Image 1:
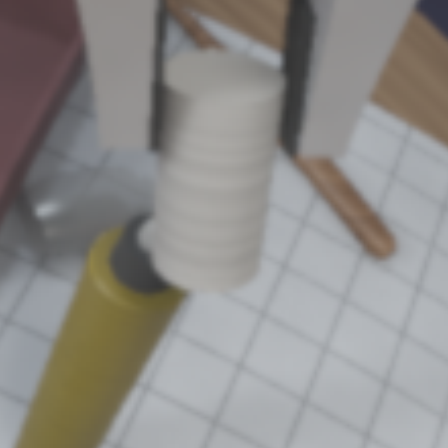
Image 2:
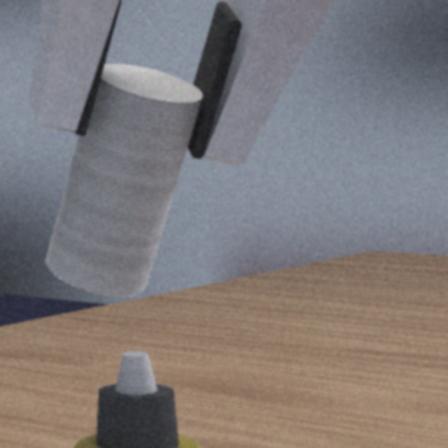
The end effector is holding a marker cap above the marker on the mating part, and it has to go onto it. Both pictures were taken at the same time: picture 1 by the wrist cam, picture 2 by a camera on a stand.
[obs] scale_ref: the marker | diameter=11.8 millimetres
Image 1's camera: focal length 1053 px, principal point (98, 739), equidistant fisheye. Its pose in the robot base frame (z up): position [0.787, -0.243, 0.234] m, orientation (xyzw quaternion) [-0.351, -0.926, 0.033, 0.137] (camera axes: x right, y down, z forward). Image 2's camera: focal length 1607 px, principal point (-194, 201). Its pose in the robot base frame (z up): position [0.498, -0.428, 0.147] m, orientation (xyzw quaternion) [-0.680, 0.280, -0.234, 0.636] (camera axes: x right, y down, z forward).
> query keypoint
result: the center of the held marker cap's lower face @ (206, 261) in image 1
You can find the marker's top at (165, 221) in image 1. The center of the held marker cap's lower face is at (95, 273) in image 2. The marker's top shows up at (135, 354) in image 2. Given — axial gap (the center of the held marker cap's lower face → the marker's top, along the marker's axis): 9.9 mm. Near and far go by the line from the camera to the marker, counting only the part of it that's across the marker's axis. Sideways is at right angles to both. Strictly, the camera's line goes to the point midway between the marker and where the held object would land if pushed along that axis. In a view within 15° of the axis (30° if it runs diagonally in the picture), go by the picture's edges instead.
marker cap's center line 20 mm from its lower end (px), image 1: (217, 145)
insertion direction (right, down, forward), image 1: [-0.23, 0.16, 0.96]
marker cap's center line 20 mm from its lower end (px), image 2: (129, 151)
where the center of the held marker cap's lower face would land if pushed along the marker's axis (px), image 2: (97, 338)
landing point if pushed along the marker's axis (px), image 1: (185, 296)
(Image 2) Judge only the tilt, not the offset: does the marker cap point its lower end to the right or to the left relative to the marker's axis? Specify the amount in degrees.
16 degrees left
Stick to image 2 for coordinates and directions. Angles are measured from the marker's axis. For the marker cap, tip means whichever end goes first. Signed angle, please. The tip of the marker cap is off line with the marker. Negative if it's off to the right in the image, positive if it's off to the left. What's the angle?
16°
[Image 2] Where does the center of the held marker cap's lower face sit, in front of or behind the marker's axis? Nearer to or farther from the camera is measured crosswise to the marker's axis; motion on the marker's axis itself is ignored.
behind
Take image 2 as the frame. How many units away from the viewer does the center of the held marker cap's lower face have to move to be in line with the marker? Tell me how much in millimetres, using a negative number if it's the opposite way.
-13.4
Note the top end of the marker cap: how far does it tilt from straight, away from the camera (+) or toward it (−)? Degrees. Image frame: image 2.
-15°
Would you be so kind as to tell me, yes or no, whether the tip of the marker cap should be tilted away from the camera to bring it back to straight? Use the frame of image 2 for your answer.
No
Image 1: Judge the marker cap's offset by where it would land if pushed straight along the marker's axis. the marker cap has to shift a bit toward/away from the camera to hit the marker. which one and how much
away, 11.8 mm
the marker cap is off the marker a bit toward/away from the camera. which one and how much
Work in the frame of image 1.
toward, 11.8 mm
